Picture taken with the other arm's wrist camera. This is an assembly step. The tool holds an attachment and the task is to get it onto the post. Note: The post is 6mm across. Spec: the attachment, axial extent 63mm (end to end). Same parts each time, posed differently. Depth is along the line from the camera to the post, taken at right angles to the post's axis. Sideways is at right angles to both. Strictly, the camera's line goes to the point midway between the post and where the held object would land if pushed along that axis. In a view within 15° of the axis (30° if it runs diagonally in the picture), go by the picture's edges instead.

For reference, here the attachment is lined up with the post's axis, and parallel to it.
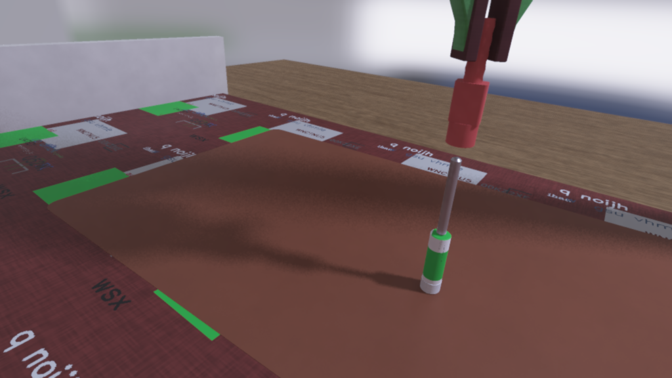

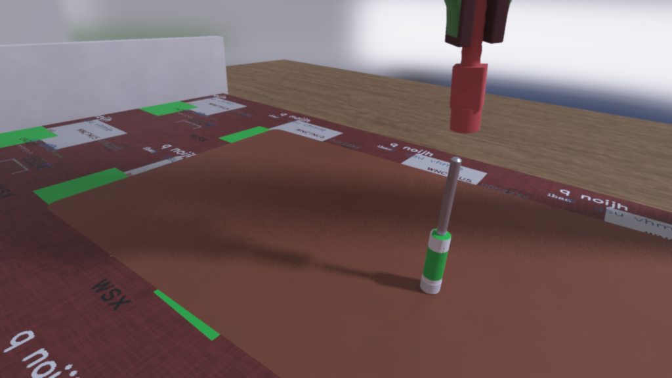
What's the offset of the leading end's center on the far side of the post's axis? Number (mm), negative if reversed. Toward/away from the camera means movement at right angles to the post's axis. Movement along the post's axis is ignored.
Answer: 1.4
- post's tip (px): (456,157)
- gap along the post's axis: 16.7 mm

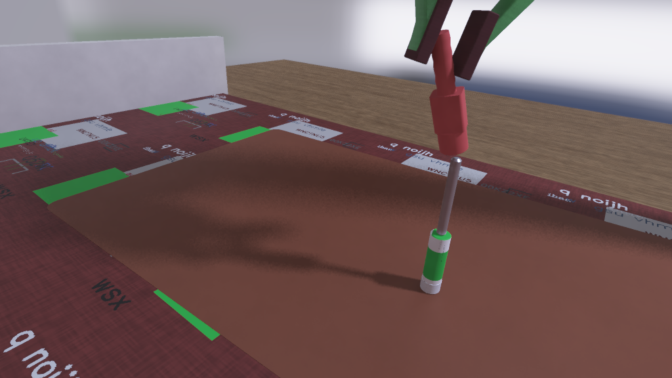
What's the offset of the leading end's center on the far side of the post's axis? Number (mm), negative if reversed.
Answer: 0.7
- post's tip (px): (456,157)
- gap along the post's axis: 4.9 mm
